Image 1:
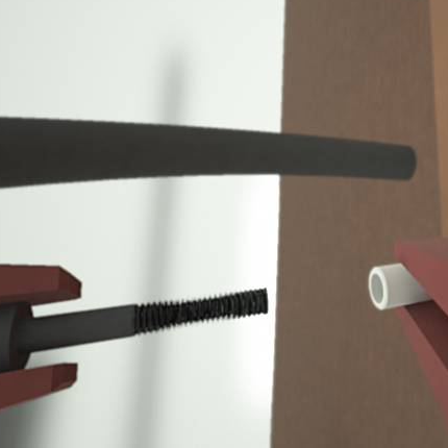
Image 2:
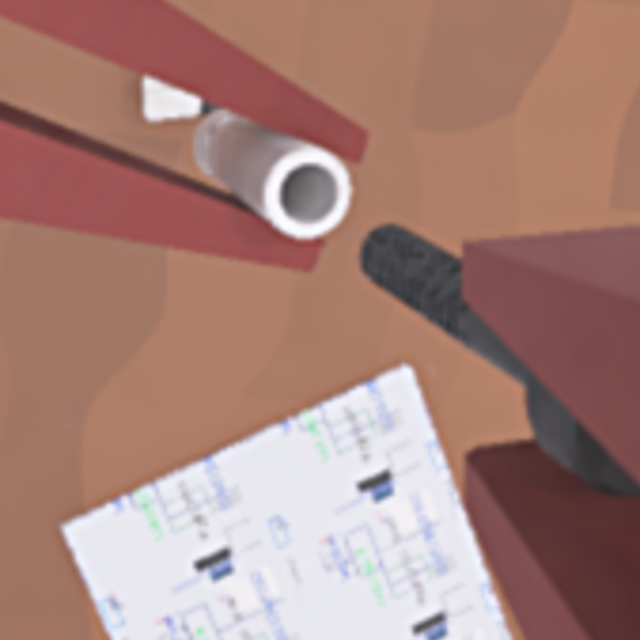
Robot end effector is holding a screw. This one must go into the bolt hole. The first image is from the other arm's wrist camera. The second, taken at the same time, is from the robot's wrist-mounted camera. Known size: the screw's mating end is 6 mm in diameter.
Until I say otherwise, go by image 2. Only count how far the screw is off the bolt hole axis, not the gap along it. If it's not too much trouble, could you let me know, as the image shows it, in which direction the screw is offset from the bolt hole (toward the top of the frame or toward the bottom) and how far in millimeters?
Toward the bottom of the frame, 1.3 mm
